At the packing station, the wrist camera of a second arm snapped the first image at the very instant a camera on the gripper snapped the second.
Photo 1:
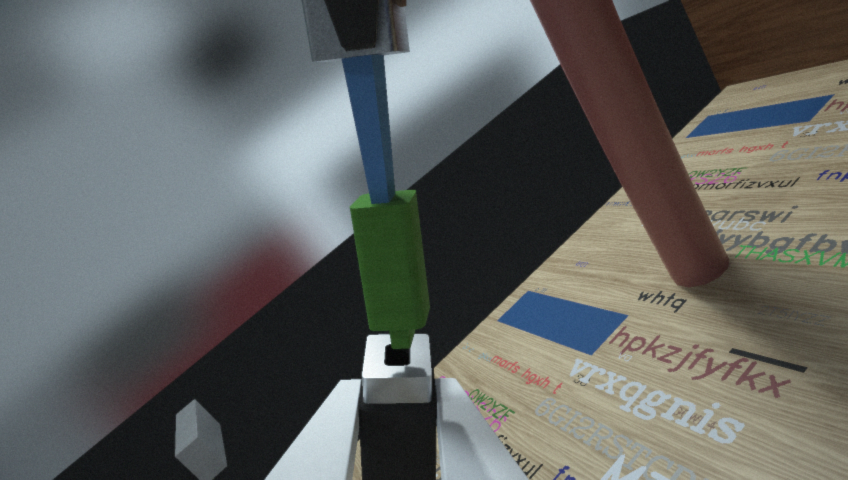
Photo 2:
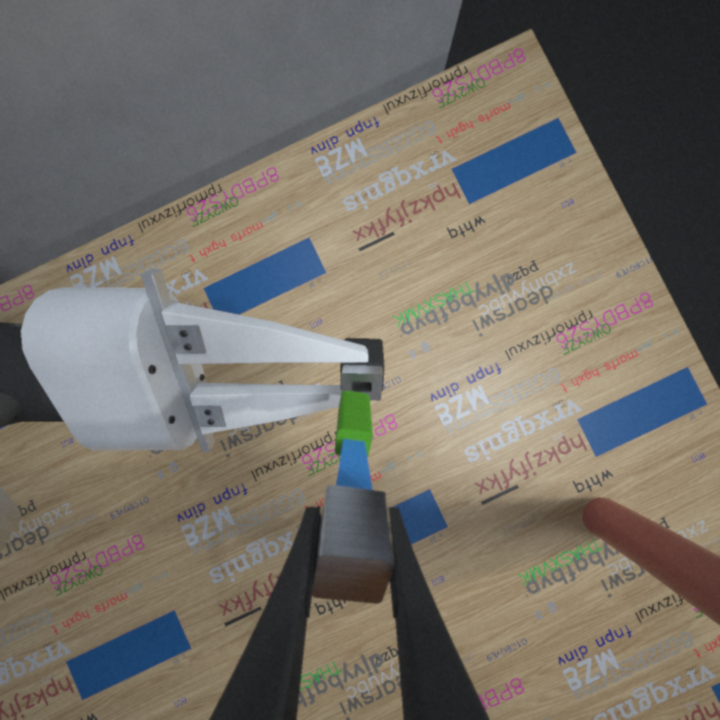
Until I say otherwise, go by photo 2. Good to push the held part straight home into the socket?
Not yet. Swing the held part's back end 6.6° further from the camera, pivoting on its leading end. Turn it 8.8° anticlockwise, as seen from its back end. Move the held part 4 mm to the right and 2 mm nearer to the camera. Then push it straight in.

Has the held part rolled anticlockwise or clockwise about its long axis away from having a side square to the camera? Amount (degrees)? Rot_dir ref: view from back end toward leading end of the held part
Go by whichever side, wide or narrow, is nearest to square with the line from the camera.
8.9° clockwise

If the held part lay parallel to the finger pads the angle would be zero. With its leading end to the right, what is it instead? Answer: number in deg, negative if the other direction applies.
0.0

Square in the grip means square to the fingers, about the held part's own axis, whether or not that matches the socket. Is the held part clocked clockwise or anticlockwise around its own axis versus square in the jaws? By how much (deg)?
8.8° clockwise
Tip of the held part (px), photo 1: (403, 340)
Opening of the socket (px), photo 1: (397, 354)
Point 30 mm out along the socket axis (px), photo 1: (395, 258)
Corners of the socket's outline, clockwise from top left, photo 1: (386, 344), (409, 344), (409, 364), (385, 365)
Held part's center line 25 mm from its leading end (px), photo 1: (391, 256)
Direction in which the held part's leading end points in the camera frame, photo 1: [0.12, 0.94, 0.31]
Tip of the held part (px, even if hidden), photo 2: (353, 397)
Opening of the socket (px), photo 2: (361, 387)
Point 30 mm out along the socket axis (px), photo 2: (360, 422)
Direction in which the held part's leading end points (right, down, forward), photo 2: [-0.01, -0.43, 0.90]
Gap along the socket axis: 7 mm
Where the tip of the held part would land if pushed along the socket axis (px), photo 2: (354, 389)
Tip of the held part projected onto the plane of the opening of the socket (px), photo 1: (404, 362)
